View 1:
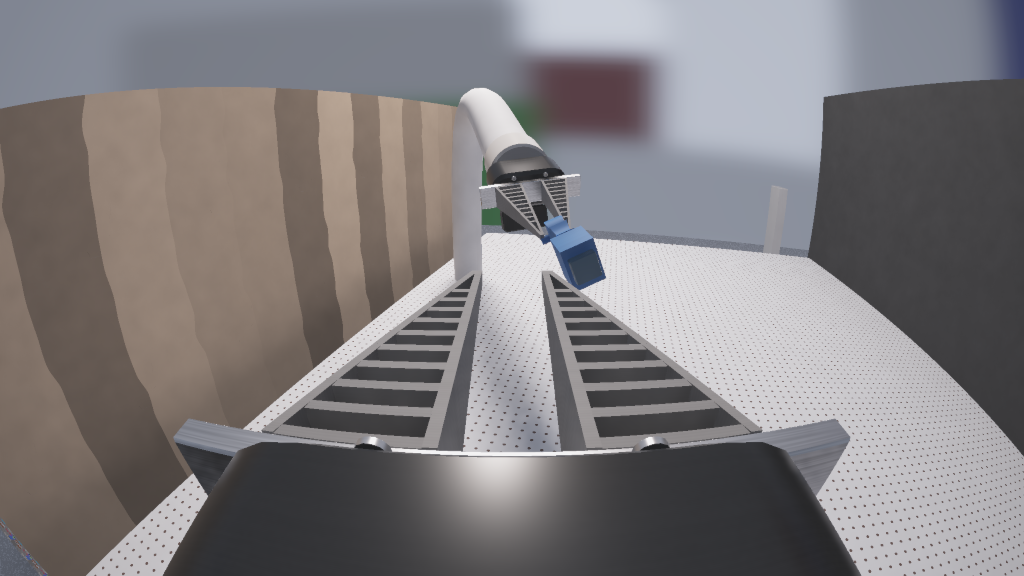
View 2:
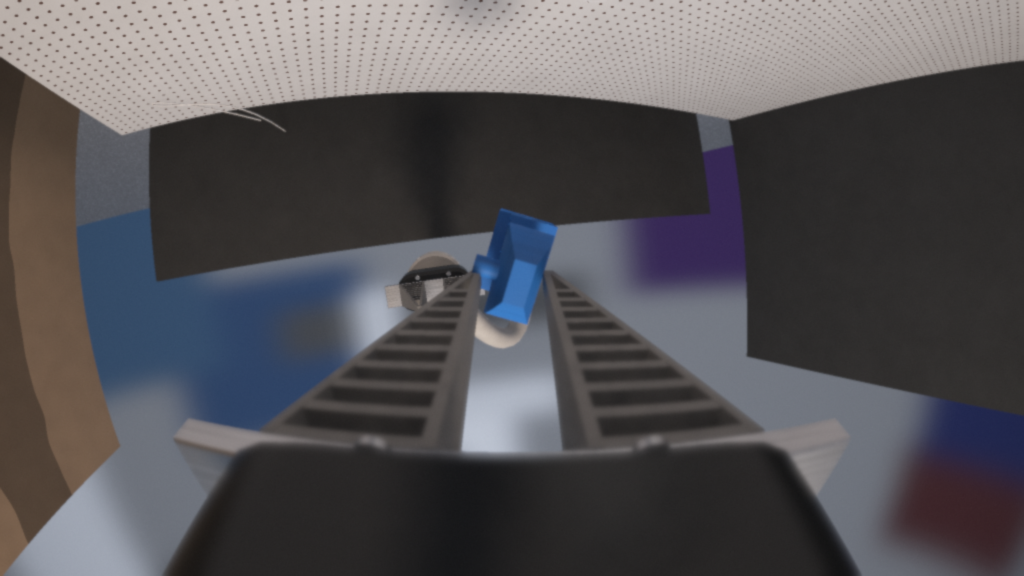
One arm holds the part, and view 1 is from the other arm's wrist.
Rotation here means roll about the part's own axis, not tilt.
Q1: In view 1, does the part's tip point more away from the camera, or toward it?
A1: Toward

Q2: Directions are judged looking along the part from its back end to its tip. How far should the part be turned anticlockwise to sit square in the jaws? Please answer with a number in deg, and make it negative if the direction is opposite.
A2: 16

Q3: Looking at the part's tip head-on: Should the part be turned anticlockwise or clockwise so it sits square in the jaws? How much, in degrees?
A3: Clockwise, 16°

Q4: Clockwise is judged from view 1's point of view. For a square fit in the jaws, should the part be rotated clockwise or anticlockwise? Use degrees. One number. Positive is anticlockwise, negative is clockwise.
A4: -16
